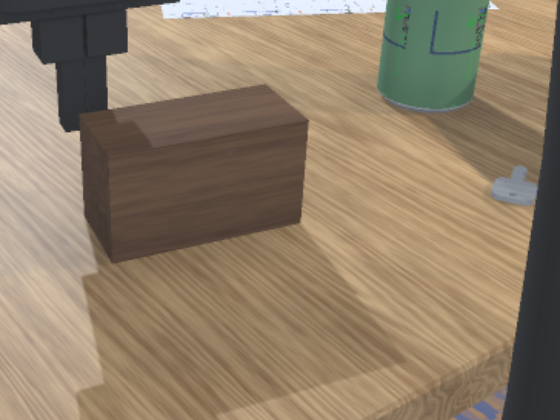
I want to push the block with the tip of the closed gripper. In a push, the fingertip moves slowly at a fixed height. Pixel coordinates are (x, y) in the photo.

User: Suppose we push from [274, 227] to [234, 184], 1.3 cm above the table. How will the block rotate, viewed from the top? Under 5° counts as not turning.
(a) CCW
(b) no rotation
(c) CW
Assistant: a
